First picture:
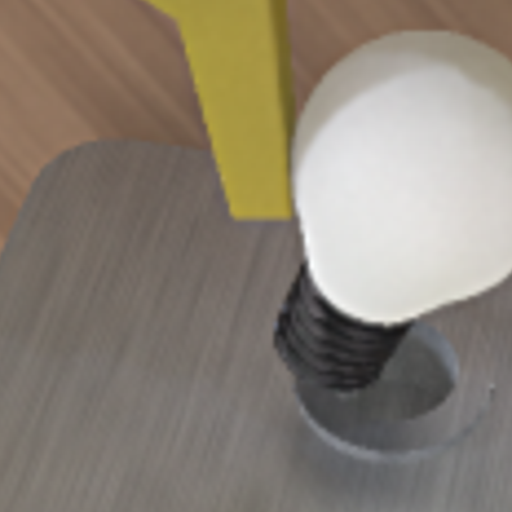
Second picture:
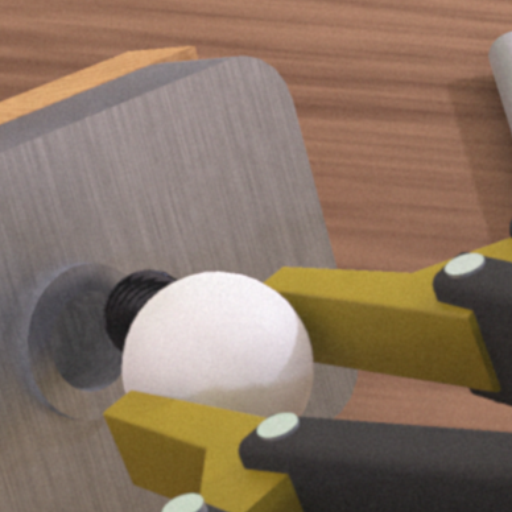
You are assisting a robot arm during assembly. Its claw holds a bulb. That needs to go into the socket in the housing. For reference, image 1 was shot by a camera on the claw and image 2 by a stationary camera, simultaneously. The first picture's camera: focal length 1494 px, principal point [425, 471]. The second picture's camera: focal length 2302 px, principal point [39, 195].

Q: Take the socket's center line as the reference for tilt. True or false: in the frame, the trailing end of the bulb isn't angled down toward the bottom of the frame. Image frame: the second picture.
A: False

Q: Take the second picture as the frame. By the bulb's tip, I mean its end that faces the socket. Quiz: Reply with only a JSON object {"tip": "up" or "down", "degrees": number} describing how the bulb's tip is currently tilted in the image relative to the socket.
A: {"tip": "up", "degrees": 14}

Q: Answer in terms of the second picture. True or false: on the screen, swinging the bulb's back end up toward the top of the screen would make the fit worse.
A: False

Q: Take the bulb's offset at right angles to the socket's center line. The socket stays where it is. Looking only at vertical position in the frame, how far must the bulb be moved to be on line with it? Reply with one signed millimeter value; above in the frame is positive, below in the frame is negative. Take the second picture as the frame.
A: -4.4 mm

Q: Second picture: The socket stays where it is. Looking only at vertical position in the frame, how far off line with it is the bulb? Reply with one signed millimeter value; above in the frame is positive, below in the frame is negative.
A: +4.4 mm

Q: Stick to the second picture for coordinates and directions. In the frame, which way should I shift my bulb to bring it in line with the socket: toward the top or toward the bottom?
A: bottom

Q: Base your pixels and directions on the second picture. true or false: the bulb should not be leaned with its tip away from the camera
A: true

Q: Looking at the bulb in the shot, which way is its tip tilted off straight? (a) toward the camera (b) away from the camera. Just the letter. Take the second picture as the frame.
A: b

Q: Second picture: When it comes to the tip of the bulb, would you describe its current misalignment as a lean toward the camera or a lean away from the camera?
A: Away

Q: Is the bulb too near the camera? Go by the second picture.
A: No
